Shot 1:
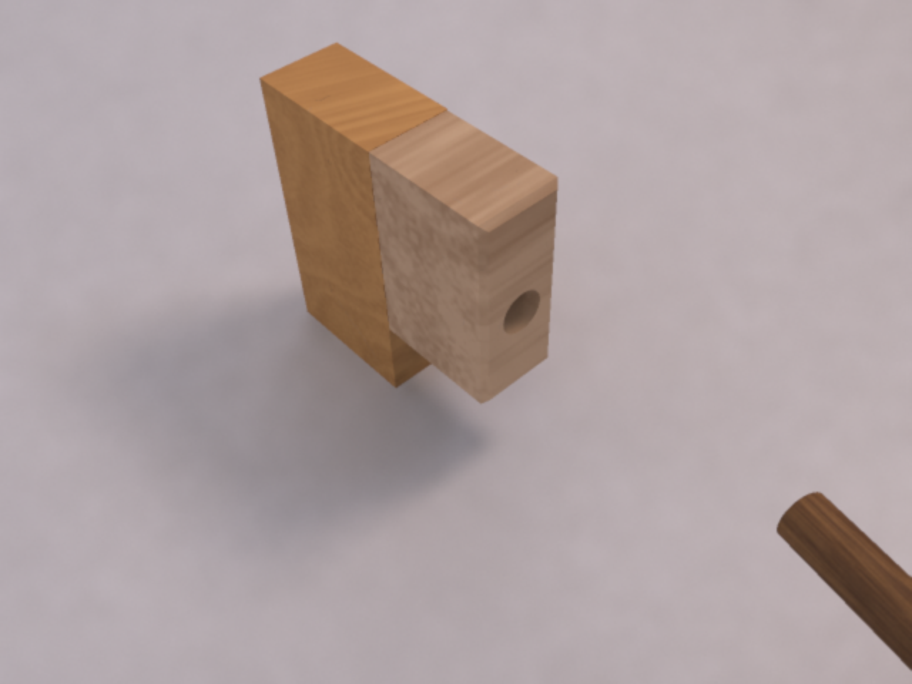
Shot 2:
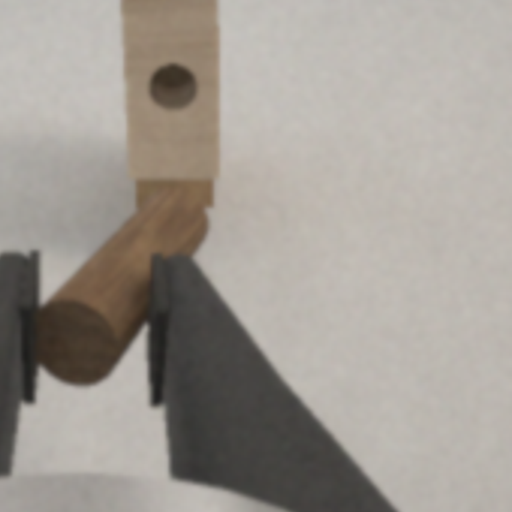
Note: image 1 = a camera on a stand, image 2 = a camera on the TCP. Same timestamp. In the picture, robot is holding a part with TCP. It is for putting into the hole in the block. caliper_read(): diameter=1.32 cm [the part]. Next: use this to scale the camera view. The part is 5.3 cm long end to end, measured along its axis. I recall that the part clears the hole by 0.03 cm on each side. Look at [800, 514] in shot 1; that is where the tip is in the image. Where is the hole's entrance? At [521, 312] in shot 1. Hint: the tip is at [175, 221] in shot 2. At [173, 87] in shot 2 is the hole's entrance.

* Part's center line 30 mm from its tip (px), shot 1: [905, 617]
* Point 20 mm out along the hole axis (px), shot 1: [576, 351]
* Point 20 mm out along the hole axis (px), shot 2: [173, 108]
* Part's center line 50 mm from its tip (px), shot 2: [79, 335]
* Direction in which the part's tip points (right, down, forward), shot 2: [0.38, -0.33, 0.86]
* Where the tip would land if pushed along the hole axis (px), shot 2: [174, 89]
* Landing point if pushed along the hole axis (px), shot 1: [523, 313]
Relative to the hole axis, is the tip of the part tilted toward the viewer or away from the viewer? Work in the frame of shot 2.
Away
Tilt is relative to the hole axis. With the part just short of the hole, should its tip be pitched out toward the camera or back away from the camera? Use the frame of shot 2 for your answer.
Out toward the camera
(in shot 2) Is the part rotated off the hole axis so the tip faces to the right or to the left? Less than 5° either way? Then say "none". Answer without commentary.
Right
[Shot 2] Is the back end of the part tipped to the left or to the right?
left
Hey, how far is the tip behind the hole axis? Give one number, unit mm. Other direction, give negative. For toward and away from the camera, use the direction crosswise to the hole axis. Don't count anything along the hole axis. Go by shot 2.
0.8
